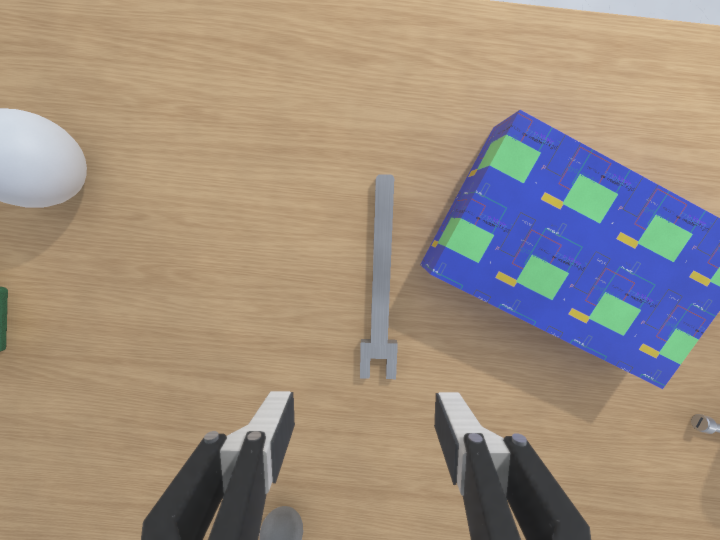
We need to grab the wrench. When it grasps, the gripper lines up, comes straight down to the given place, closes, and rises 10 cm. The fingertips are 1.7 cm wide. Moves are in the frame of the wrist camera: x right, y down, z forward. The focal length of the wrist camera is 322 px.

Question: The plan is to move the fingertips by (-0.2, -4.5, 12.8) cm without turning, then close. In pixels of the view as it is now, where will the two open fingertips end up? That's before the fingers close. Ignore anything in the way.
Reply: (322, 291) and (396, 291)

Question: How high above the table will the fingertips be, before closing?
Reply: 0.4 cm

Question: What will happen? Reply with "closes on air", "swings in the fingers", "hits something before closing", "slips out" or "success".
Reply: success

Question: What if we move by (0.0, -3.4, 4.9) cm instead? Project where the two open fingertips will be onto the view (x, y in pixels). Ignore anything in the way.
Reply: (310, 318) and (415, 318)
